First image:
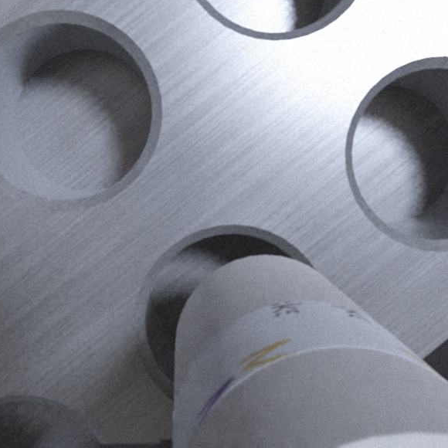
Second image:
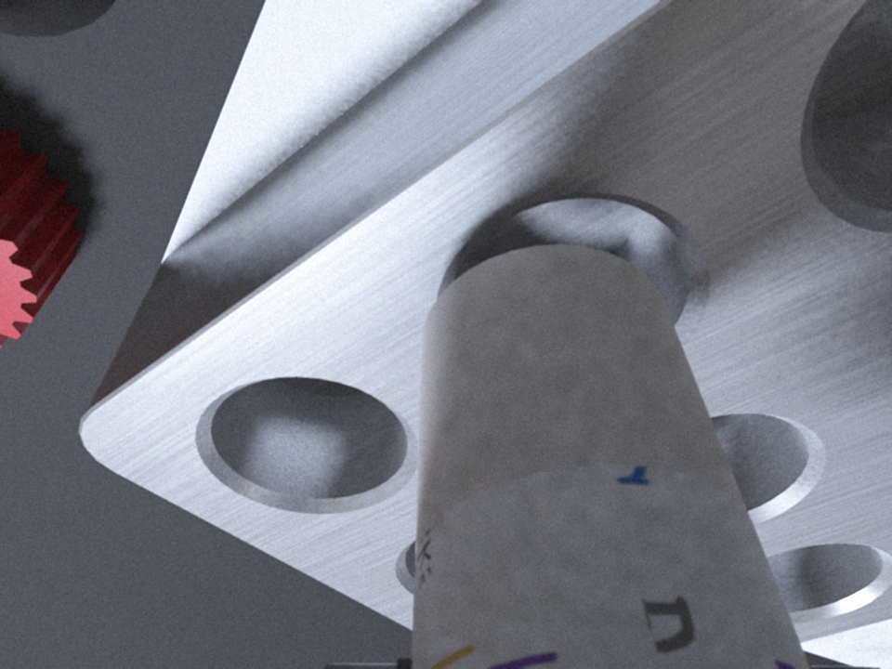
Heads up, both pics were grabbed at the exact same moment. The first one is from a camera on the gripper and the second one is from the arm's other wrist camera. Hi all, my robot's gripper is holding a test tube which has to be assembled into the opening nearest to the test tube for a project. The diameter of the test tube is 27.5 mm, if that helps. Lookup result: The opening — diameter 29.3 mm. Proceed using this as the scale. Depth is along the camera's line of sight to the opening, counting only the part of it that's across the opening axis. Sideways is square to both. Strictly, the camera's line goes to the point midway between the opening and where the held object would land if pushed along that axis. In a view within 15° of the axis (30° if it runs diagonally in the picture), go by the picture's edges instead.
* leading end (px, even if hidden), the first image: (263, 341)
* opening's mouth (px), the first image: (232, 322)
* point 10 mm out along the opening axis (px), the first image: (239, 343)
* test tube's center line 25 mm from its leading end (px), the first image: (298, 419)
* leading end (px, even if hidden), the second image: (542, 339)
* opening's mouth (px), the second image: (570, 311)
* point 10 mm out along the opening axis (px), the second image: (584, 370)
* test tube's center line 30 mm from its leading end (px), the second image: (586, 596)
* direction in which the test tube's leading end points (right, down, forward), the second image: [-0.01, -0.68, 0.74]
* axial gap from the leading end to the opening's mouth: 6.2 mm
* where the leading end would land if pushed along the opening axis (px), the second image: (536, 304)
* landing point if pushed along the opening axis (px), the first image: (258, 328)
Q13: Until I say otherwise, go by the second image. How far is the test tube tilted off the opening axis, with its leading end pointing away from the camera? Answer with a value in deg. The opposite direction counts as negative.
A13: 0
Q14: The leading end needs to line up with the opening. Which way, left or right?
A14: right
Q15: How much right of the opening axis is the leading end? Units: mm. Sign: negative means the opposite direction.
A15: -3.8
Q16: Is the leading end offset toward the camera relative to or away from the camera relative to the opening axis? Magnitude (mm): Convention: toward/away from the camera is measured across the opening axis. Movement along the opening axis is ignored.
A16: toward, 2.2 mm
